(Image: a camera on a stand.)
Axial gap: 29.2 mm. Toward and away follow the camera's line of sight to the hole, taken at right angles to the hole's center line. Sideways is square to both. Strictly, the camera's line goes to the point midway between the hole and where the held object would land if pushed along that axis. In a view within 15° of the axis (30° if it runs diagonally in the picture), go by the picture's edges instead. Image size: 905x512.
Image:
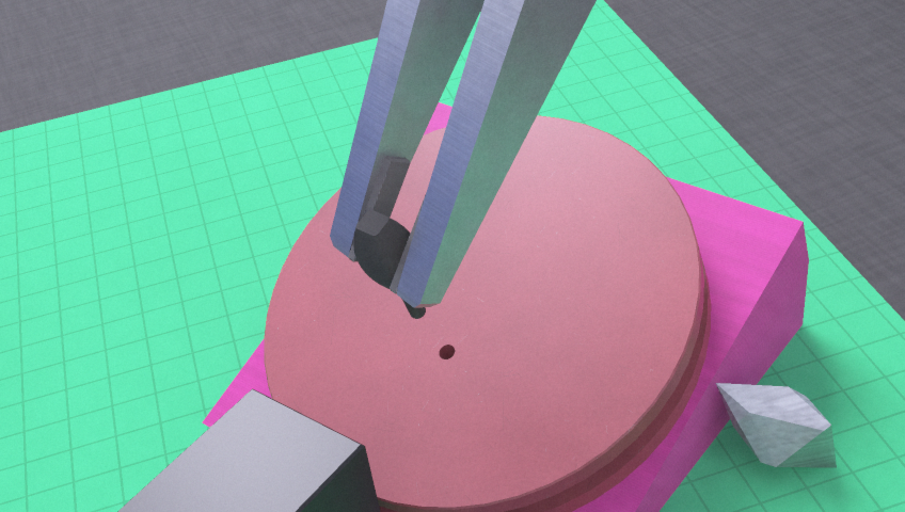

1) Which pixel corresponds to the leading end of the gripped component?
(418, 312)
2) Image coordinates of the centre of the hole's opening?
(446, 352)
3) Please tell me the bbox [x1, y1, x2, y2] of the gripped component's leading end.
[410, 305, 426, 319]
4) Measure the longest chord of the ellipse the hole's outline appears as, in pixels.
17
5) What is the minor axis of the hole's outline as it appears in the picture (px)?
14
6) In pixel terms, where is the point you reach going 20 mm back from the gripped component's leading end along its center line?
(390, 258)
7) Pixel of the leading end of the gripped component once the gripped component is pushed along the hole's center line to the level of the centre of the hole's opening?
(460, 375)
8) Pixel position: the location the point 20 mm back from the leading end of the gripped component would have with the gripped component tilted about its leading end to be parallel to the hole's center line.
(384, 261)
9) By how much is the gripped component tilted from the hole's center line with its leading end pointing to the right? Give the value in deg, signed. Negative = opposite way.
-4
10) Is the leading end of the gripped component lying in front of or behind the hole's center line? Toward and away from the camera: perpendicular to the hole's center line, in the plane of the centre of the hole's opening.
in front
